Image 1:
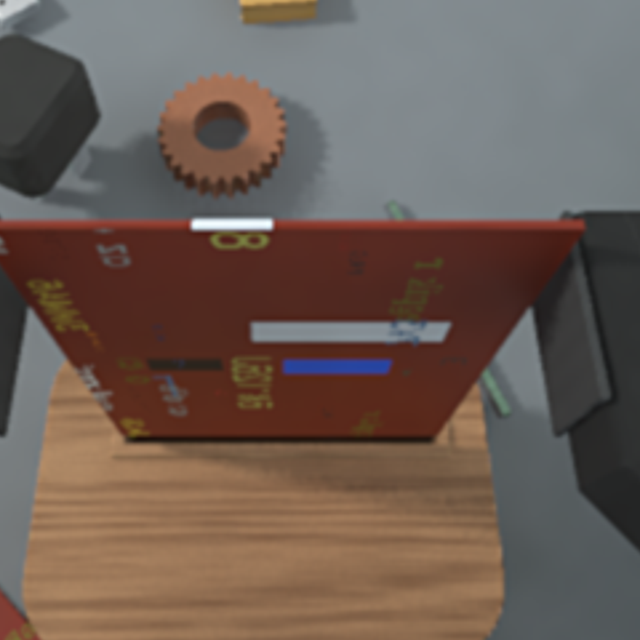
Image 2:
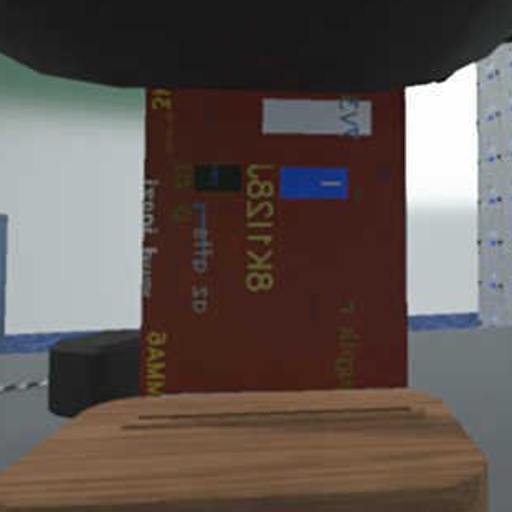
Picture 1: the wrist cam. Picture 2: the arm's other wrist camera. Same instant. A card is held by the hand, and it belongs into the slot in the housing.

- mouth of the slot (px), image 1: (281, 437)
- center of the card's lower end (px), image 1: (279, 433)
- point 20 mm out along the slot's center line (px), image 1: (280, 410)
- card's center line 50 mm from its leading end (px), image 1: (279, 346)
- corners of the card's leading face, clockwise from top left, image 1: (131, 431), (428, 431), (429, 436), (130, 436)
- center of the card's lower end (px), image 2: (276, 391)
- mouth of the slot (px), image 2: (277, 413)
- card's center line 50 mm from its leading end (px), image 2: (278, 148)
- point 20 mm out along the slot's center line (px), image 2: (278, 314)
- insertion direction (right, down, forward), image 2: [0.00, 1.00, -0.04]
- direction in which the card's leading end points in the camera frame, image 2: [0.00, 1.00, -0.05]
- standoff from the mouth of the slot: 0.0045 m
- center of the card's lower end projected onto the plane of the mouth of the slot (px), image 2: (276, 413)
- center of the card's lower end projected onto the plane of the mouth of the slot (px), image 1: (280, 439)
